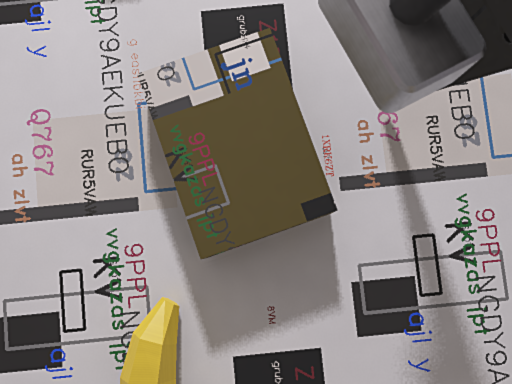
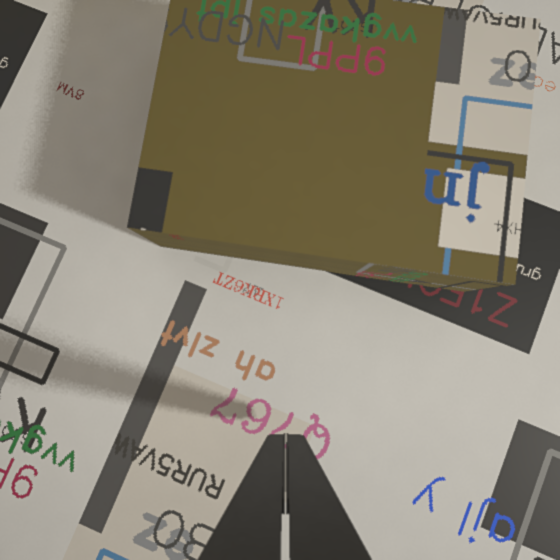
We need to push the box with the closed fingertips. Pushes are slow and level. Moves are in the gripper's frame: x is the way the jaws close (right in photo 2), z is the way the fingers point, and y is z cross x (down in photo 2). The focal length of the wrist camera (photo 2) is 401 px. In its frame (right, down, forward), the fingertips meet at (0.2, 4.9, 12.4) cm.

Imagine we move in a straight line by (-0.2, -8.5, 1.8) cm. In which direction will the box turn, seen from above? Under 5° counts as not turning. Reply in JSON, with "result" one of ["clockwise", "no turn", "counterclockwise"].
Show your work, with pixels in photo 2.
The push goes from (285, 439) to (282, 169).
In photo 2, it goes mostly up.
The center of mass is at (331, 144). Projected to the push's height, it's at (329, 151).
The push's line passes left of the center of mass.
Pushing up, left of the center of mass, turns it clockwise.
Answer: {"result": "clockwise"}

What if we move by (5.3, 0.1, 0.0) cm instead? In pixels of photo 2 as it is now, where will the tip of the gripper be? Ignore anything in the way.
(456, 443)

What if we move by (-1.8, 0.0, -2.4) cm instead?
(212, 486)
